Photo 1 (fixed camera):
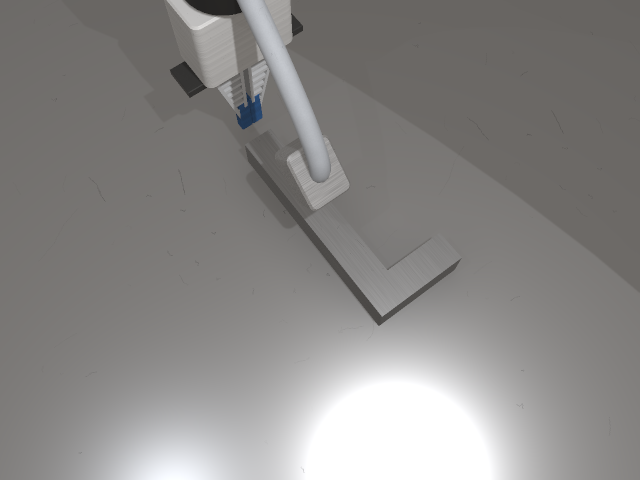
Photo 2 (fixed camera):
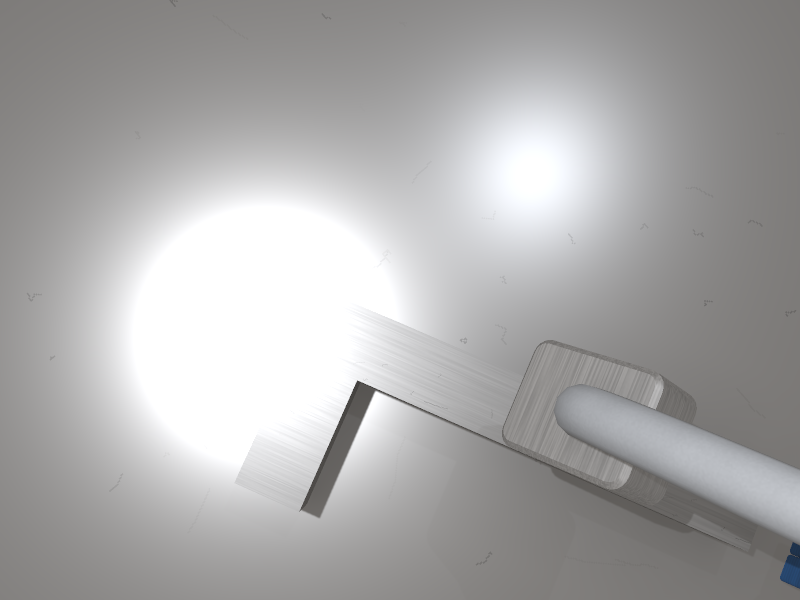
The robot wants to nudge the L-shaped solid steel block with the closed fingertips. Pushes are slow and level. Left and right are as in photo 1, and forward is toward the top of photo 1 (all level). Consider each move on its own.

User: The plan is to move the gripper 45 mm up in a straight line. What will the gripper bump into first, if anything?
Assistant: Nothing

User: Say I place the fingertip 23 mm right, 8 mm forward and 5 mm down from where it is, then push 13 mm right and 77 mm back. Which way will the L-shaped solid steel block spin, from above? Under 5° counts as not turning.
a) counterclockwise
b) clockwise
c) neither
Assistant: a

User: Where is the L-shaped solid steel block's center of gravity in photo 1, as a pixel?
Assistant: (344, 234)

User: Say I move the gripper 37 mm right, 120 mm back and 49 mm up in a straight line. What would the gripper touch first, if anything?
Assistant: The L-shaped solid steel block

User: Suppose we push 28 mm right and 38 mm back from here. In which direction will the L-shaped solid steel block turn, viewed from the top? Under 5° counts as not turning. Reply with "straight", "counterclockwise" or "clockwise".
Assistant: straight

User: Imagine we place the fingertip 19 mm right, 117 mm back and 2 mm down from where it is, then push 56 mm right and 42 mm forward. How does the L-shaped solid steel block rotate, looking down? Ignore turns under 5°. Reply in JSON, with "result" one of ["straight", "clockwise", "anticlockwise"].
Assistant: {"result": "clockwise"}

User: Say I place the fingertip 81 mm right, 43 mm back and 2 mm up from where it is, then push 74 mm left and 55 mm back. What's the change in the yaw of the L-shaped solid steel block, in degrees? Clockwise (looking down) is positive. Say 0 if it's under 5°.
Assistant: -39

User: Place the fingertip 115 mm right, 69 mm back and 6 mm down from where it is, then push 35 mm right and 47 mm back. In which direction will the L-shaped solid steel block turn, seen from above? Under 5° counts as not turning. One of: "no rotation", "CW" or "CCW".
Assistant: CW

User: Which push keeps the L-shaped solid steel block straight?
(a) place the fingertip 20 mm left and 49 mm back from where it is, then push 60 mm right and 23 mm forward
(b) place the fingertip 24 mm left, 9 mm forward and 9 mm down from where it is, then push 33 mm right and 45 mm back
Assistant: (b)

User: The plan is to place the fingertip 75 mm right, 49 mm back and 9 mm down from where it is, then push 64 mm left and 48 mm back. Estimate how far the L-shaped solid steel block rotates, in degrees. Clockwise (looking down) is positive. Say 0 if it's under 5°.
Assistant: -38

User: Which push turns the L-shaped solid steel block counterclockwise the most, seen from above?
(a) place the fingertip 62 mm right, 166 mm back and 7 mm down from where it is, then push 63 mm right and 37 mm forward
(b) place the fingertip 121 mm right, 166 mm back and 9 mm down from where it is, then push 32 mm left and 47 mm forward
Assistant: (a)

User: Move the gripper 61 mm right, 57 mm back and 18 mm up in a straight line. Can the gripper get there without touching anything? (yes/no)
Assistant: no

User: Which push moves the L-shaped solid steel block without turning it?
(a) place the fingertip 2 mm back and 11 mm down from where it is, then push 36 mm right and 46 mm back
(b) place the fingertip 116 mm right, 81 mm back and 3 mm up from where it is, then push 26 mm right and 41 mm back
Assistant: (a)

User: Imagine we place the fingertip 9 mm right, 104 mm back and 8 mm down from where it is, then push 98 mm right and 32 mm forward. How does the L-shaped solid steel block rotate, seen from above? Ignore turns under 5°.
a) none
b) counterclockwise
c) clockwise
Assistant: c
